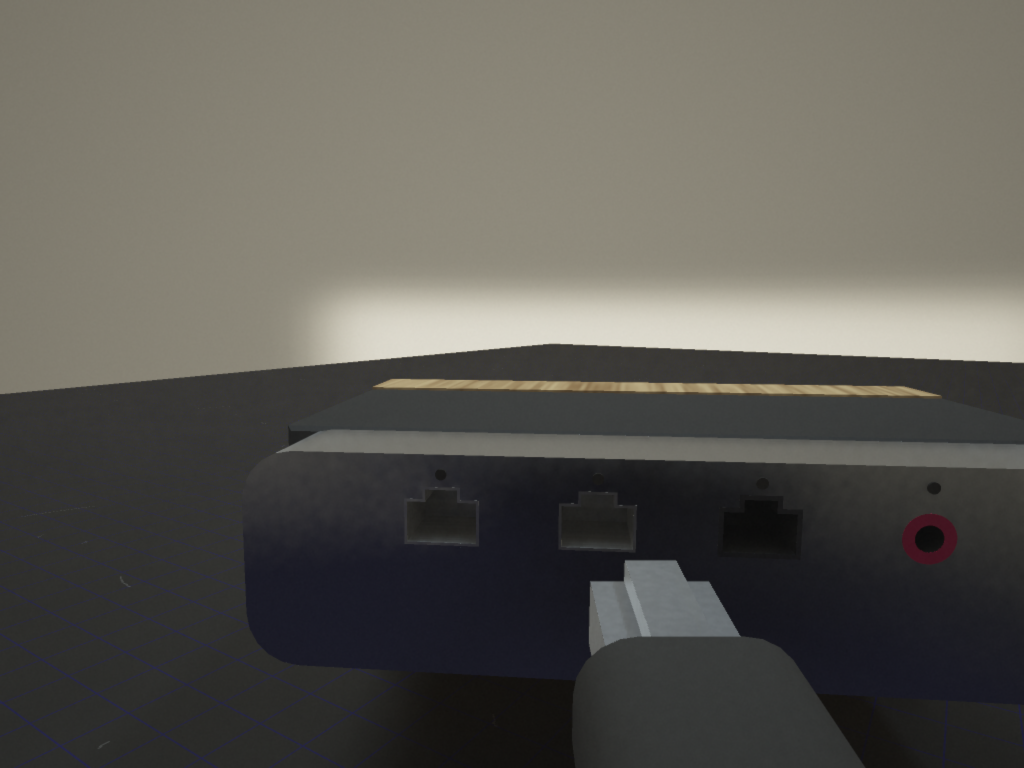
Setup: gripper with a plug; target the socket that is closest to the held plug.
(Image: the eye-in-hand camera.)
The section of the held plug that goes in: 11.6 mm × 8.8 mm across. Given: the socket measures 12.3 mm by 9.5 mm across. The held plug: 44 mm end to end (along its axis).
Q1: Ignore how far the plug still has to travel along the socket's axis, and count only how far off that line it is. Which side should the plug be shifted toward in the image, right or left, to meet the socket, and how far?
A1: Left, 4.7 mm
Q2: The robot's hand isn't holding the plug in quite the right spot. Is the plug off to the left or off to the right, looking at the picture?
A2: It's off to the right.
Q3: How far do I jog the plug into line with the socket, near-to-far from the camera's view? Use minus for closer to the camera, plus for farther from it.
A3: +7.3 mm
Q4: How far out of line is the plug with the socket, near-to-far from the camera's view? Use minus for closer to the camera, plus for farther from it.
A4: -7.3 mm
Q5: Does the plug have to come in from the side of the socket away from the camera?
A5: No
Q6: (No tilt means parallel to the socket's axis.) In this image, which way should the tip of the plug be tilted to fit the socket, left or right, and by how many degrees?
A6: Right, 4 degrees
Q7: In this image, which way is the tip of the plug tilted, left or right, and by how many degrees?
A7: Left, 4 degrees
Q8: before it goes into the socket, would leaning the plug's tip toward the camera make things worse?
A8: yes
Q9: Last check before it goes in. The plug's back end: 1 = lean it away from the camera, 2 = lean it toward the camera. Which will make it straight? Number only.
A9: 2
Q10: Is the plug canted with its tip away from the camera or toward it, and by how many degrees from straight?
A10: Tip toward the camera, 6°
